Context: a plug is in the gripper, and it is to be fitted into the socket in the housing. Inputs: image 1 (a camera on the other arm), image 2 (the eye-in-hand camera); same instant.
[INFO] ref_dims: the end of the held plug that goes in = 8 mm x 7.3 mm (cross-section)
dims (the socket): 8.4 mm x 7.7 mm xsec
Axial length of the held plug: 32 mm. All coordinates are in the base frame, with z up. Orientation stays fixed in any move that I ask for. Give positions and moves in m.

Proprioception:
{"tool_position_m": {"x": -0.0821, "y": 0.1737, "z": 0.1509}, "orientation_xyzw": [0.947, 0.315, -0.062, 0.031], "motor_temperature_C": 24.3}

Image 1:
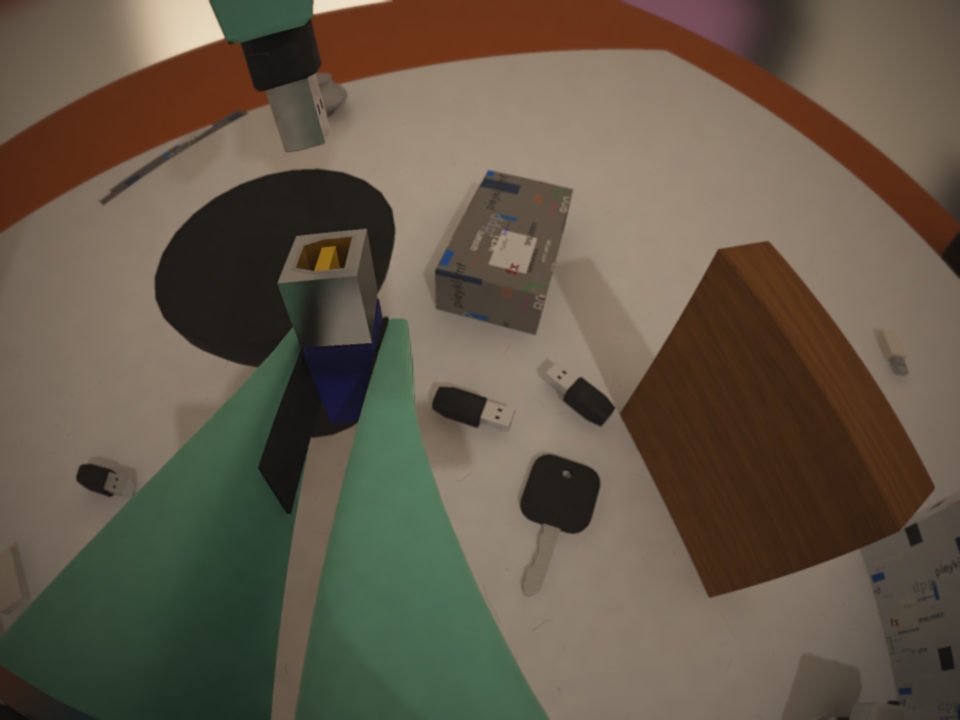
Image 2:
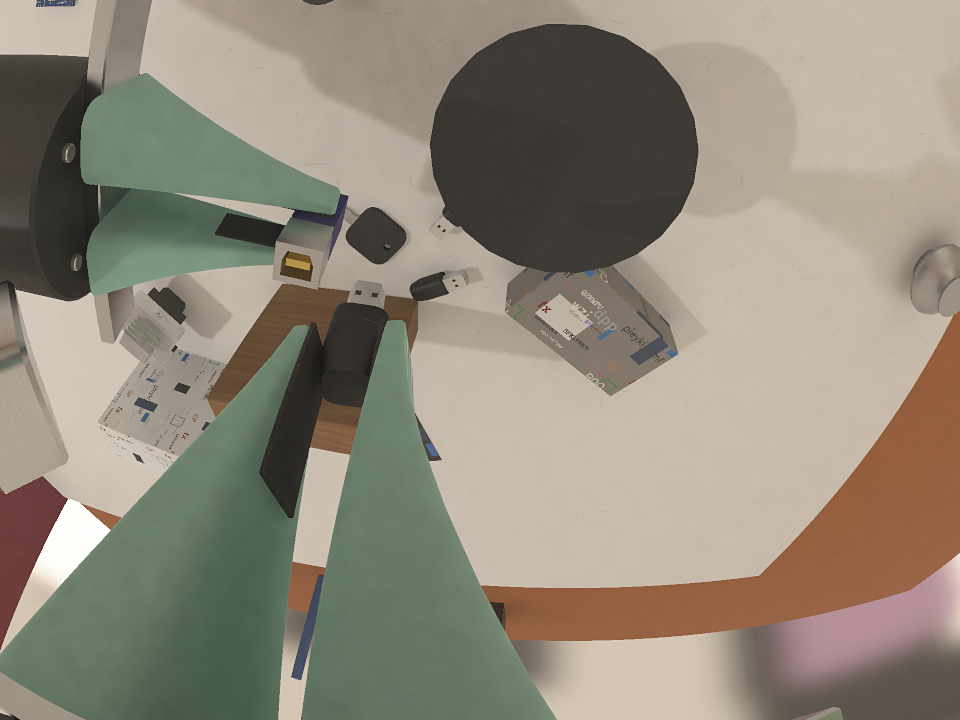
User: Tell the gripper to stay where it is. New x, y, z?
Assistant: {"x": -0.0821, "y": 0.1737, "z": 0.1509}
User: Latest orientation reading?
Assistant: [0.947, 0.315, -0.062, 0.031]
